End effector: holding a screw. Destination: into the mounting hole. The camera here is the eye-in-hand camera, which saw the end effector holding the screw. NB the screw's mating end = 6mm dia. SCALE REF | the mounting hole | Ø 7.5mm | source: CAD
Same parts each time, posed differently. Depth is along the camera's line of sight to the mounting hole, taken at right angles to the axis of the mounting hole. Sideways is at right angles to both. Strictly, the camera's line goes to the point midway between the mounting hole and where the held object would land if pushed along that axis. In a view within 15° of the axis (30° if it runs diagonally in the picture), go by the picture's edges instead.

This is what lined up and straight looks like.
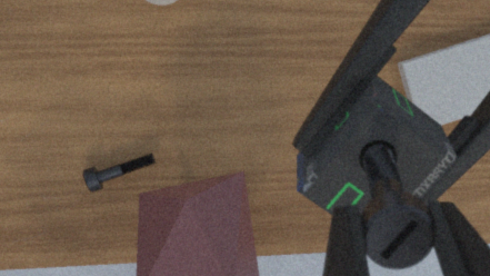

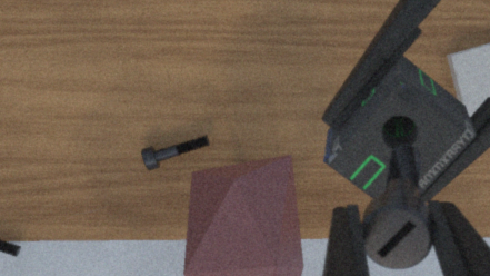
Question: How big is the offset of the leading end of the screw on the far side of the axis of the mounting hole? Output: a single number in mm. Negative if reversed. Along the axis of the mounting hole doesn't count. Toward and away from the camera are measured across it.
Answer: 1.2
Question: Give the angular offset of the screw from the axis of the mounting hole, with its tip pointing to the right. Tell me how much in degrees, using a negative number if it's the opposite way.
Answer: 5.1
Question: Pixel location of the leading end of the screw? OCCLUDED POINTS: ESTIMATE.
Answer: (405, 157)
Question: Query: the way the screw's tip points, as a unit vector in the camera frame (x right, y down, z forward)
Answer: [0.11, -0.41, 0.91]

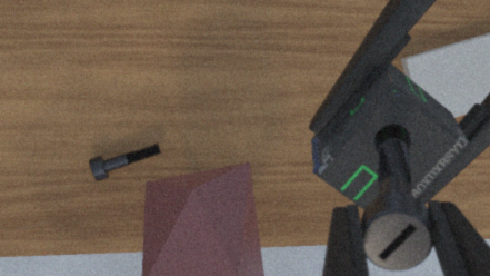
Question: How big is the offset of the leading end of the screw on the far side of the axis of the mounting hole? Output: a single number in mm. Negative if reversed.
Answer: -0.4
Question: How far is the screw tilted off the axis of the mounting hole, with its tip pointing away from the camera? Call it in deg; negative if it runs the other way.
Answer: -1.3
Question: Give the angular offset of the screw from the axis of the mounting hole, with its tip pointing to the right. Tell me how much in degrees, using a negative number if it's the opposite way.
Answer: 6.4
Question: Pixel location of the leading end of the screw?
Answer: (393, 151)
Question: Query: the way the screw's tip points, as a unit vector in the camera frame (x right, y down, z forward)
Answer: [0.03, -0.45, 0.89]

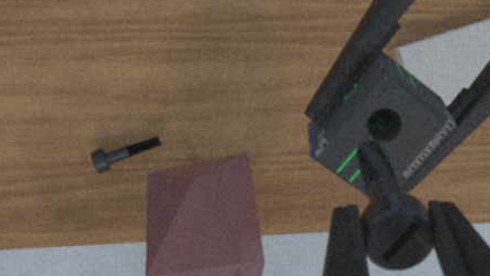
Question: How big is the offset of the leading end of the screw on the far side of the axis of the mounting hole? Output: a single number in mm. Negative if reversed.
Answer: -1.3
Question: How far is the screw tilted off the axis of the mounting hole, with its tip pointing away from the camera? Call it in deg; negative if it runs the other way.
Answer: -2.7
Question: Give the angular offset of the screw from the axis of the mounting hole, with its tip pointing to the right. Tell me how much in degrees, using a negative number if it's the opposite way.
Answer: -1.6
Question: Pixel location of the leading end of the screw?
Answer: (370, 153)
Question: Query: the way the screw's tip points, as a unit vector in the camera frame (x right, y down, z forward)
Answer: [-0.12, -0.44, 0.89]

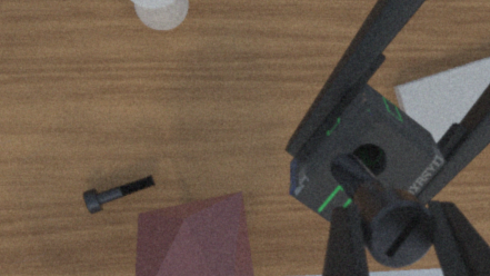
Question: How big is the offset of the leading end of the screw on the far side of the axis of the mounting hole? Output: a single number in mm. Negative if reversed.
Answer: -1.8
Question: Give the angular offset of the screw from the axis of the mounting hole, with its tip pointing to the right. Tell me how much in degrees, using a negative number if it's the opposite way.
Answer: -12.7
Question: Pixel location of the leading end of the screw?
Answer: (344, 166)
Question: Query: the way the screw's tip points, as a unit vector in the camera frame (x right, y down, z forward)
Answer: [-0.29, -0.34, 0.89]

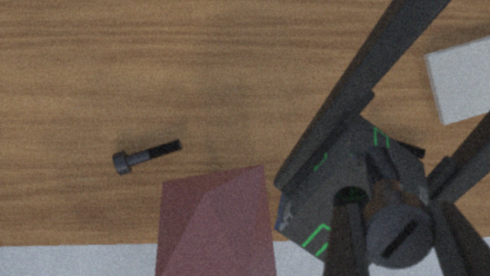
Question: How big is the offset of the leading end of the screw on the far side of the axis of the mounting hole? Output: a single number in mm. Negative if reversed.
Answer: -9.8
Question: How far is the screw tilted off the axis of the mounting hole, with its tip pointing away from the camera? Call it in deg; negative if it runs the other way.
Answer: 3.2
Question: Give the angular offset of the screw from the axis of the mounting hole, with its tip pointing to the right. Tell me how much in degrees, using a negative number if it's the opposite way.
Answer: -4.5
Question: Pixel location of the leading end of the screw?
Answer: (378, 158)
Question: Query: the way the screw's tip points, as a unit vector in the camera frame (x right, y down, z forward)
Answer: [-0.07, -0.40, 0.91]

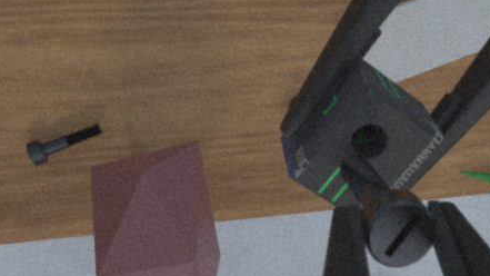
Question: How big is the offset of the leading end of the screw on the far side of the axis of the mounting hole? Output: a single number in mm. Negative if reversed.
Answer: 1.9
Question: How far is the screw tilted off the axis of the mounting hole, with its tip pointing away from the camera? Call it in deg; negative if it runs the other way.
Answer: 6.0
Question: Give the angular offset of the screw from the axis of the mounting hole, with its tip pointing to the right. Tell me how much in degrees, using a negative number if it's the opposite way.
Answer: -5.8
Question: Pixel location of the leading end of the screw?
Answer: (353, 167)
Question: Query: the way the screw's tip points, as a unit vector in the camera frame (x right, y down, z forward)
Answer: [-0.23, -0.33, 0.91]

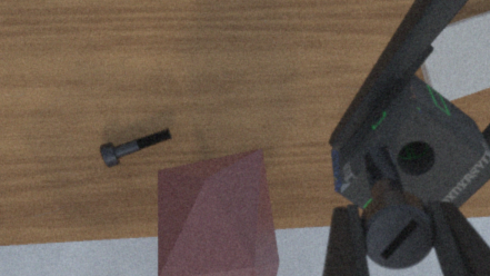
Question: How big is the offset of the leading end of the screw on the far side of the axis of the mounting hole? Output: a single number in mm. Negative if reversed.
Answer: -2.4
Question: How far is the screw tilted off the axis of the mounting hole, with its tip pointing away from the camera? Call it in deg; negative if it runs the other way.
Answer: 3.1
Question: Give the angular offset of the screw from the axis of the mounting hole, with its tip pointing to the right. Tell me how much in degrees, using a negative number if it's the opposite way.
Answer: -0.9
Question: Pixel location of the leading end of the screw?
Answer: (378, 158)
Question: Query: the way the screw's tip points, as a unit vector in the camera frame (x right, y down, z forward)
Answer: [-0.07, -0.40, 0.91]
